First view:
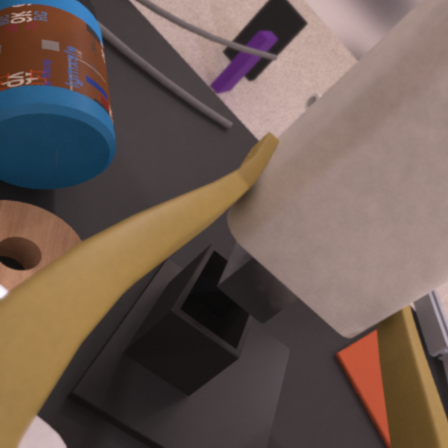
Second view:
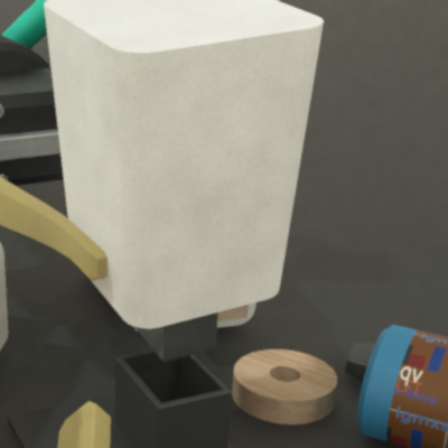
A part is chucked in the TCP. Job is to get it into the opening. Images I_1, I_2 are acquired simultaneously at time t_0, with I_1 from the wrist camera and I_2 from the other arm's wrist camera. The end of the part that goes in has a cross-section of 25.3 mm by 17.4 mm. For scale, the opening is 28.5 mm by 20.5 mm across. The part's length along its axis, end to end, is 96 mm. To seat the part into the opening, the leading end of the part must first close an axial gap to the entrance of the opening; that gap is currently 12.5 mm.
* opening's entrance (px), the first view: [224, 296]
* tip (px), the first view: [247, 279]
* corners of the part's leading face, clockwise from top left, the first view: [236, 240], [273, 272], [260, 323], [216, 286]
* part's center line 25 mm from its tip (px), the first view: [309, 231]
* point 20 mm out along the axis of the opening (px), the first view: [265, 261]
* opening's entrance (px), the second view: [171, 373]
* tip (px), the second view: [170, 334]
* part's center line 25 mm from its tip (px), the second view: [171, 263]
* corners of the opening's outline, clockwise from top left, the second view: [123, 358], [181, 347], [223, 389], [161, 403]
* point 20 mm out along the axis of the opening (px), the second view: [174, 315]
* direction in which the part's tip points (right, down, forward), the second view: [0.03, 0.84, 0.54]
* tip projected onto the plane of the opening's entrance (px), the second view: [169, 370]
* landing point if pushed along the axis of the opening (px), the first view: [222, 300]
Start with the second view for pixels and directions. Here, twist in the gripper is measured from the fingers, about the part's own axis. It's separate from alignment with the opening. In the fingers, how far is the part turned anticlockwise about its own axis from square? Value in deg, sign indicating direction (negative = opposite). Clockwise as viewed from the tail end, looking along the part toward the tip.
0
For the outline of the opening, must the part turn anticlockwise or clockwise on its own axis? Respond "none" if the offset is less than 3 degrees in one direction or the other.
none
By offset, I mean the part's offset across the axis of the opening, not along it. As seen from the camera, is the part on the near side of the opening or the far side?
far
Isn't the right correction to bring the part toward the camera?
Yes
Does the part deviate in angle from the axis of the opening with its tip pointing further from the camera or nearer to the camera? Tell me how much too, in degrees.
further, 6 degrees
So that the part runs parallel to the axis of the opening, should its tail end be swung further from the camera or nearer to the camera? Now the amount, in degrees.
further, 6 degrees
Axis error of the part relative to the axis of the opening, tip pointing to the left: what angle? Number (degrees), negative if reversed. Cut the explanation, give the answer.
-1
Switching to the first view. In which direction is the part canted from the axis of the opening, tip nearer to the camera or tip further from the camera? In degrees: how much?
nearer, 6 degrees
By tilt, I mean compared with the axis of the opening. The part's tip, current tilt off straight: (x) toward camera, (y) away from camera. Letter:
x
